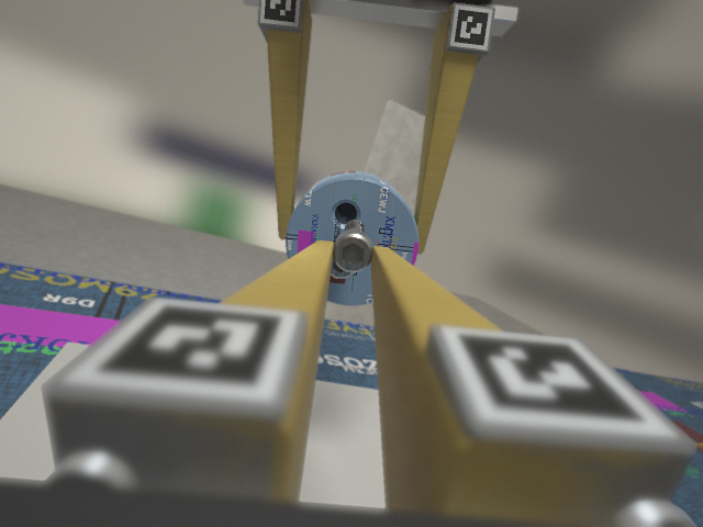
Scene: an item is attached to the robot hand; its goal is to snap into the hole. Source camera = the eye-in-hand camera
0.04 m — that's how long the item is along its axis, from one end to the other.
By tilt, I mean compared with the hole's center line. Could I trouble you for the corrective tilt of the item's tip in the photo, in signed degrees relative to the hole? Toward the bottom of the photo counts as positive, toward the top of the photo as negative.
-2°
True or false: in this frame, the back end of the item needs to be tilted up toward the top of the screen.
False
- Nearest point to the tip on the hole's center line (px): (345, 219)
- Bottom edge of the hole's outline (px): (345, 225)
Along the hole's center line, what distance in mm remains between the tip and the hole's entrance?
Hard to tell from nearly end-on: about 0 to 19 mm. A side view would help.
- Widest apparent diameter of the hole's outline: 23 px
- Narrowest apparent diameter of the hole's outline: 22 px
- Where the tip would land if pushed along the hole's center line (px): (354, 222)
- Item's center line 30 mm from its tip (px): (353, 246)
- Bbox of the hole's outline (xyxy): [334, 203, 357, 225]
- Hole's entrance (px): (345, 214)
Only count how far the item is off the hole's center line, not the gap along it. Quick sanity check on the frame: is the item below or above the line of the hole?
Below
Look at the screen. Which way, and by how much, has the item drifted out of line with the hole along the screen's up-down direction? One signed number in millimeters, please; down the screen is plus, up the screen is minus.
+3.6 mm
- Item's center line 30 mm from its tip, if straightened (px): (354, 249)
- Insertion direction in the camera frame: [0.00, -0.33, 0.94]
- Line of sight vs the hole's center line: 11°
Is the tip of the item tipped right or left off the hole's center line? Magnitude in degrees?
Right, 1°
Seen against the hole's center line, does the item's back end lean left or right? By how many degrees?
Left, 1°
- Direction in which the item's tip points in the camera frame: [0.02, -0.29, 0.96]
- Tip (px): (354, 228)
